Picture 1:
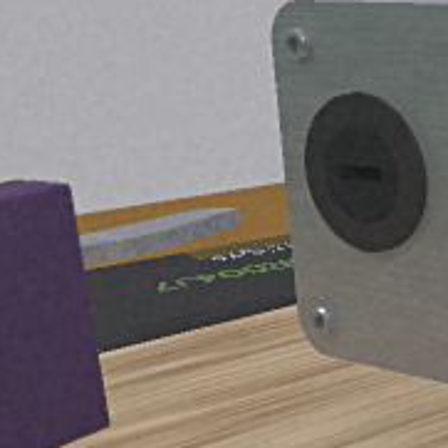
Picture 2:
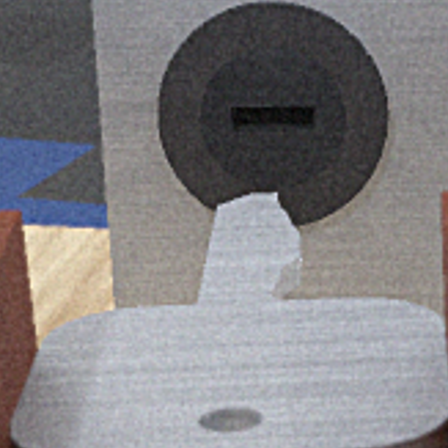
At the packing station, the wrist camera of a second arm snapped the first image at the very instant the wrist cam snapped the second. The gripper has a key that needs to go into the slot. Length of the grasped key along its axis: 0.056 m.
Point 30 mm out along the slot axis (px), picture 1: [180, 220]
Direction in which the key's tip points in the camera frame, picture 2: [-0.03, -0.40, 0.92]
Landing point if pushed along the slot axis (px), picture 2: [273, 131]
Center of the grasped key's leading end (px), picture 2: [265, 206]
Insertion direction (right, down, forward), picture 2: [-0.03, -0.42, 0.91]
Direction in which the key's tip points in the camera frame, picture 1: [0.60, -0.27, 0.75]
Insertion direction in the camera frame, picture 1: [0.60, -0.29, 0.75]
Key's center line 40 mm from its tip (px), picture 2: [241, 383]
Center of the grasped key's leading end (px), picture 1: [233, 216]
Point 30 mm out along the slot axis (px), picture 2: [260, 222]
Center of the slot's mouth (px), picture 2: [273, 118]
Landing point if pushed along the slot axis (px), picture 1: [361, 182]
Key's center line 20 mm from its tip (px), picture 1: [93, 250]
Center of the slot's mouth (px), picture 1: [361, 174]
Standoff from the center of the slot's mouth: 0.022 m
